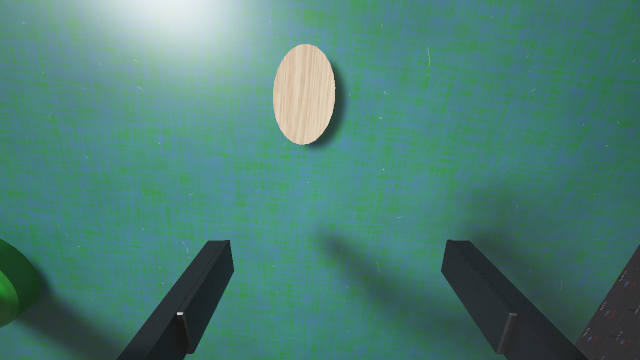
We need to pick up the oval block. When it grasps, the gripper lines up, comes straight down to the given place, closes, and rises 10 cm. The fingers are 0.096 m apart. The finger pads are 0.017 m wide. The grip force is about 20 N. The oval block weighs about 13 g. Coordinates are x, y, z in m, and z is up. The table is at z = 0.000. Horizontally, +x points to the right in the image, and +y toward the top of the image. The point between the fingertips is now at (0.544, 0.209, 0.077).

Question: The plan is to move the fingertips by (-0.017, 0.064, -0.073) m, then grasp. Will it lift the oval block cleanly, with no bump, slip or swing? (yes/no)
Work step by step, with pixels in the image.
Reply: Open fingertips: (232, 102) and (380, 101)
Their height above the table: 0.004 m
Way in: clear.
The fingers overlap it by 0.008 m from their tips.
Width at the pads: 0.037 m
Once gripped, the pads press on it head-on.
Weight: about 13 g
Center of mass: (304, 97), 0.003 m horizontally from the middle of where it's gripped
The pads can hold that.
Answer: yes

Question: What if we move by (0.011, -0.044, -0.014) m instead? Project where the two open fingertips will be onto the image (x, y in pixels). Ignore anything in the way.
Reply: (269, 305) and (439, 305)

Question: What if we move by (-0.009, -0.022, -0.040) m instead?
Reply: (243, 245) and (394, 245)

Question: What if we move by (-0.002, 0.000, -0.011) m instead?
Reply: (235, 242) and (429, 242)

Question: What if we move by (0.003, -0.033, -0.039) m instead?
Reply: (262, 260) and (410, 260)

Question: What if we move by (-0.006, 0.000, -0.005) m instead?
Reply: (224, 248) and (426, 248)

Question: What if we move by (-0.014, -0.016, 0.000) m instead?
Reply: (207, 283) and (408, 283)

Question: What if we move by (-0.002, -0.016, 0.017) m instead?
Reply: (218, 312) and (451, 313)
